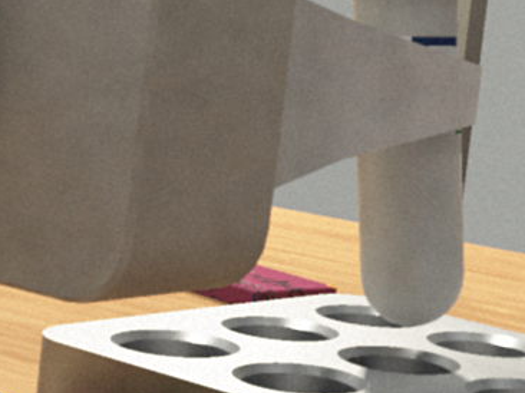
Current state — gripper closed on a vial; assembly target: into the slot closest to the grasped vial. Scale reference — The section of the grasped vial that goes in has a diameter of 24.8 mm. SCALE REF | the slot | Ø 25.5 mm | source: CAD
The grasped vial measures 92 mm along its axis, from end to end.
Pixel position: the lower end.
(413, 324)

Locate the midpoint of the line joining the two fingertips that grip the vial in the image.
(418, 86)

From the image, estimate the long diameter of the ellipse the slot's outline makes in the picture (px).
108 px

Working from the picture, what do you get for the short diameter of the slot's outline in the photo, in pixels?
23 px

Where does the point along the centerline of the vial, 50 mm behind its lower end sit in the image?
(408, 114)

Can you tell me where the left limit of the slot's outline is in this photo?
(345, 353)

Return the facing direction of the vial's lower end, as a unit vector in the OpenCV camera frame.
[0.02, 1.00, 0.05]

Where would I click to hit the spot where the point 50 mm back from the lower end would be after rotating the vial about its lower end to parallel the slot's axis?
(439, 116)

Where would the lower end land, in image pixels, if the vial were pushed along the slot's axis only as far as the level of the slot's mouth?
(409, 357)

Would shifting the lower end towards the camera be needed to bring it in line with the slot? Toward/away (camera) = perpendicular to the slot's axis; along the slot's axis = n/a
yes

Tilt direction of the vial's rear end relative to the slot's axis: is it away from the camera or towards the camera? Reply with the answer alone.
away

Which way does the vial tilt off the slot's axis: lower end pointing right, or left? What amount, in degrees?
right, 8°

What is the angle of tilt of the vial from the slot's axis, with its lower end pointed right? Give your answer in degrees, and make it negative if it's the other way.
+8

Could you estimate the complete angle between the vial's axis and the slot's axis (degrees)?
9°
